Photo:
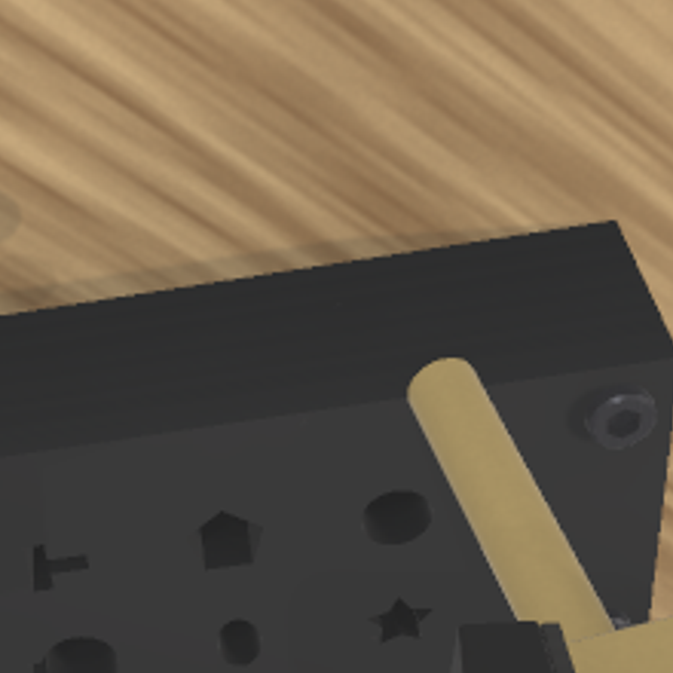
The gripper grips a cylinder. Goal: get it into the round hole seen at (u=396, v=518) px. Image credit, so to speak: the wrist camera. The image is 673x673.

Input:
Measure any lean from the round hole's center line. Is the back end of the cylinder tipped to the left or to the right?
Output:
right

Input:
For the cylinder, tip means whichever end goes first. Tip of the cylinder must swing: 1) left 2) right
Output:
2

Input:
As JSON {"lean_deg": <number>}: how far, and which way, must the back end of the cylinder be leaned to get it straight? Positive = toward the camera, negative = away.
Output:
{"lean_deg": 6}

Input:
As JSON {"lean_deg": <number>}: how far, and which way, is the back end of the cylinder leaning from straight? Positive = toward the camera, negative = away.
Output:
{"lean_deg": -6}

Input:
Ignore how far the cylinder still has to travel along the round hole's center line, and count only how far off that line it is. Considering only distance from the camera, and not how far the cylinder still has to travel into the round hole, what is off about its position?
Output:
It is too close to the camera
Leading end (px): (441, 386)
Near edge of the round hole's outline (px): (389, 492)
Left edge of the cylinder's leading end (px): (408, 399)
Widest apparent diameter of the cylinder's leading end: 72 px
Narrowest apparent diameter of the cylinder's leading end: 49 px
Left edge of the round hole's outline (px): (361, 527)
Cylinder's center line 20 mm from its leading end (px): (520, 537)
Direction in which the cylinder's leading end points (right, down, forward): [-0.19, -0.75, 0.64]
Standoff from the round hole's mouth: 9.2 mm
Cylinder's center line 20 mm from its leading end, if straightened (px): (484, 531)
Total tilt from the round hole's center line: 10°
